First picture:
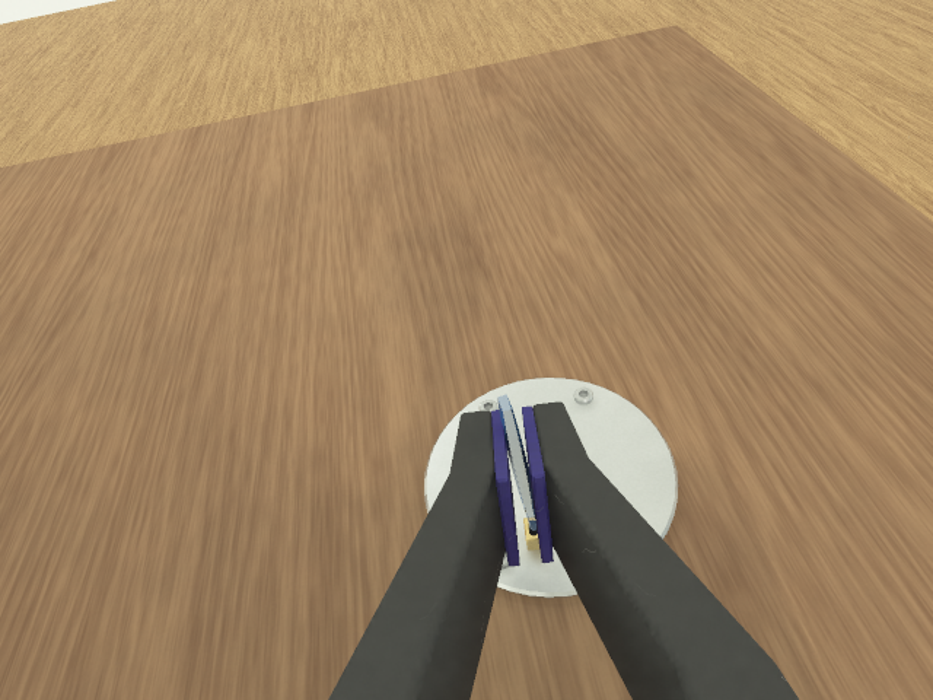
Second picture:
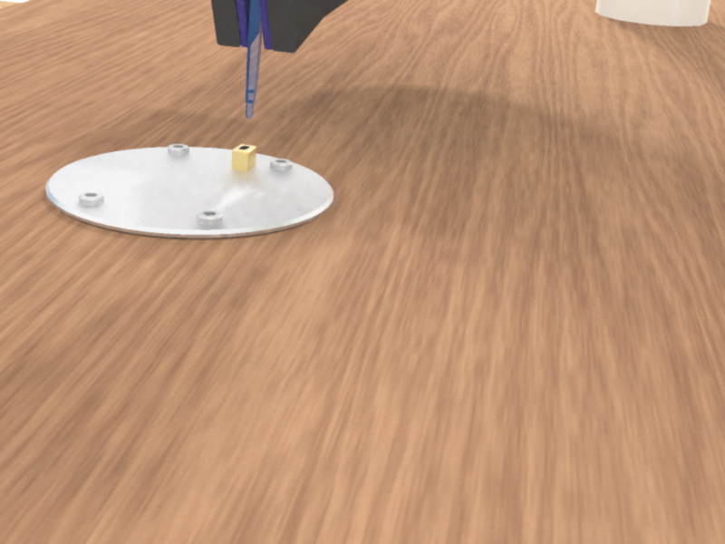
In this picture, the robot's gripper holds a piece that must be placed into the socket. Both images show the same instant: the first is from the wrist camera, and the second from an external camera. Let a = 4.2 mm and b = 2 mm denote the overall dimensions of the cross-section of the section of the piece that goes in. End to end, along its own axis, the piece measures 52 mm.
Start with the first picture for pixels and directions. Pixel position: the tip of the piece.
[533, 526]

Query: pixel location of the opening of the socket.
[533, 528]

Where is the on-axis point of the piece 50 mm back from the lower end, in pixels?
[506, 409]

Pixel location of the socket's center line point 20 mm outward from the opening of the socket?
[527, 489]

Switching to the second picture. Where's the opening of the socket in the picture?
[244, 147]

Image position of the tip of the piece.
[249, 118]

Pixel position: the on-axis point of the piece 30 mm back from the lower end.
[257, 13]

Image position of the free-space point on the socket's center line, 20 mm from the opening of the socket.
[246, 78]

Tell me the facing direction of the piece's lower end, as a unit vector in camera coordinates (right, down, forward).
[-0.11, 0.92, 0.37]

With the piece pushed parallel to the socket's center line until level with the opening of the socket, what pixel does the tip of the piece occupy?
[248, 144]

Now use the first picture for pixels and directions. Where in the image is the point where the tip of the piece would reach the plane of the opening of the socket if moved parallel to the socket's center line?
[535, 540]

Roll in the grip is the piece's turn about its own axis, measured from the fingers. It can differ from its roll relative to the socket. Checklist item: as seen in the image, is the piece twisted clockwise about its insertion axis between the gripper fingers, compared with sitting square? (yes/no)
No

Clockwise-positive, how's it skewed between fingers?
-12°

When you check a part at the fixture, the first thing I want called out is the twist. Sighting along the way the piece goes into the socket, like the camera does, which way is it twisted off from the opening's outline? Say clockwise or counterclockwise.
counterclockwise

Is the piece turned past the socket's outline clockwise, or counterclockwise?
counterclockwise

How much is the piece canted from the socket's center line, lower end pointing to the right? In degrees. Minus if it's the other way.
+3

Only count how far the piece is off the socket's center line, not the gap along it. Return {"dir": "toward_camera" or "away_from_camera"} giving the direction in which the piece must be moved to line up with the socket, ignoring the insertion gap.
{"dir": "away_from_camera"}

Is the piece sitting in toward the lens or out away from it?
in

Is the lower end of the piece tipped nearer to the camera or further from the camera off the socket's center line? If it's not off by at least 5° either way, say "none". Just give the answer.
none

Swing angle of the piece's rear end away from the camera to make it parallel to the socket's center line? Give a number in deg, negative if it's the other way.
0
